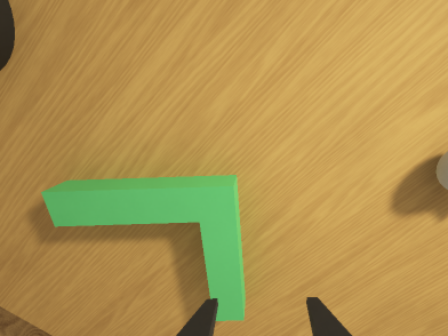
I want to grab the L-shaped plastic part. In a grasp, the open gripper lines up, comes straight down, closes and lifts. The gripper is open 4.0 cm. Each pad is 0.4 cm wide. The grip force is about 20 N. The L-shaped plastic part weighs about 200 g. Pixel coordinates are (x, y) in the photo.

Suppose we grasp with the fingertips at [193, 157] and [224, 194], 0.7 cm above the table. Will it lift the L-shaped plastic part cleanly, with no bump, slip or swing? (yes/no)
no
